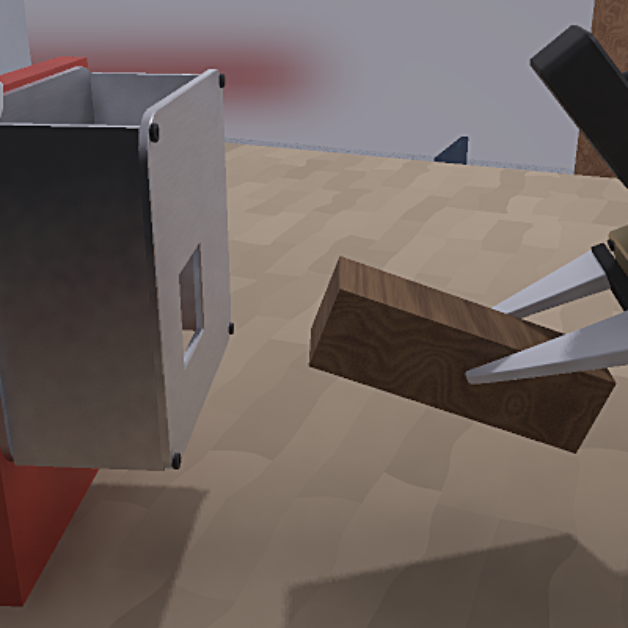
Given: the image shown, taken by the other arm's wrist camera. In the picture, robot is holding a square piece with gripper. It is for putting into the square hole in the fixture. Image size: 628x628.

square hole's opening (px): (192, 304)
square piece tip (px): (324, 309)
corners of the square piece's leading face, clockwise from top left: (339, 255), (339, 288), (308, 366), (311, 327)
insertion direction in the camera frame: [-1.00, -0.03, 0.05]
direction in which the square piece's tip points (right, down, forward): [-0.94, -0.32, -0.13]
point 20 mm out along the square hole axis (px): (246, 305)
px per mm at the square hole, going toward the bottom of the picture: 2.7
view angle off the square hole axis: 78 degrees
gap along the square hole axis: 47.5 mm
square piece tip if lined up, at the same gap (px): (321, 308)
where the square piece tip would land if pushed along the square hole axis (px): (203, 305)

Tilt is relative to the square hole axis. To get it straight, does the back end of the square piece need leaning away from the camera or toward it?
Toward the camera

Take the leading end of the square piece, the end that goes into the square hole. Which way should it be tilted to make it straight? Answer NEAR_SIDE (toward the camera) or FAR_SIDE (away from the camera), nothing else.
FAR_SIDE

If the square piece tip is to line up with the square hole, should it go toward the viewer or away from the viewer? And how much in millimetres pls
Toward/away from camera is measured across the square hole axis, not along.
Hard to tell from this view: probably between 29.0 mm toward and 18.0 mm toward. A closer look or another angle would help.

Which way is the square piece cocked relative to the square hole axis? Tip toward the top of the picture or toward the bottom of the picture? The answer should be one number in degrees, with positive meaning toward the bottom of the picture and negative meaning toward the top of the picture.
-17
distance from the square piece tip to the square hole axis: 20.6 mm
